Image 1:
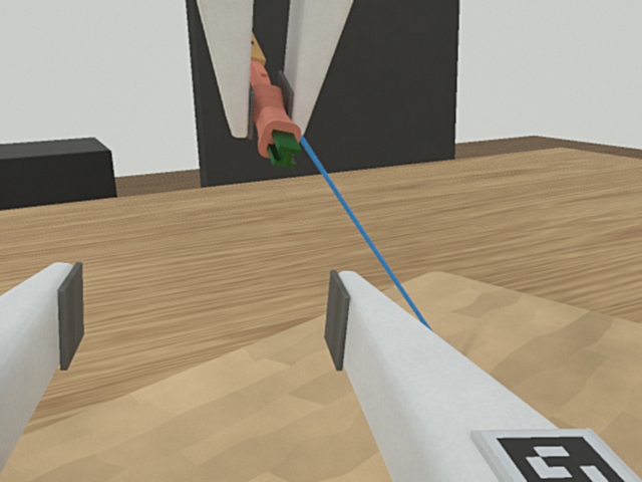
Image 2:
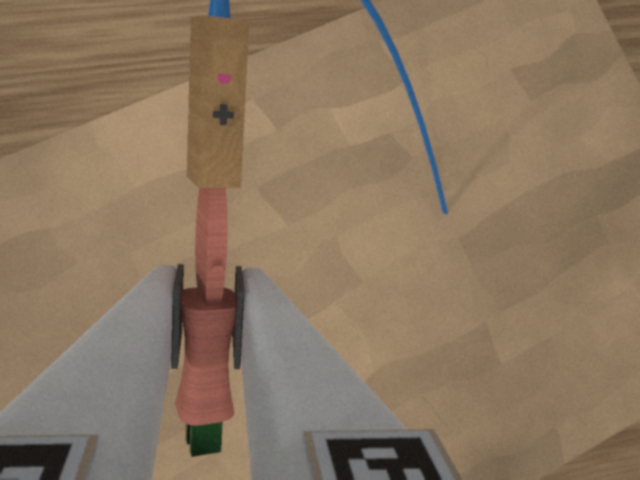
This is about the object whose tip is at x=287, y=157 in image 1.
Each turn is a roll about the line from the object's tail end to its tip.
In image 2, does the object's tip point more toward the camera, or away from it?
Away
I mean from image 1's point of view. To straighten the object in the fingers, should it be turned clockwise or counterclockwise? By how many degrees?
Counterclockwise, 14 degrees
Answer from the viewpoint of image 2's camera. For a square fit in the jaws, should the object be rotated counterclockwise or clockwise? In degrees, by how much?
Clockwise, 14 degrees
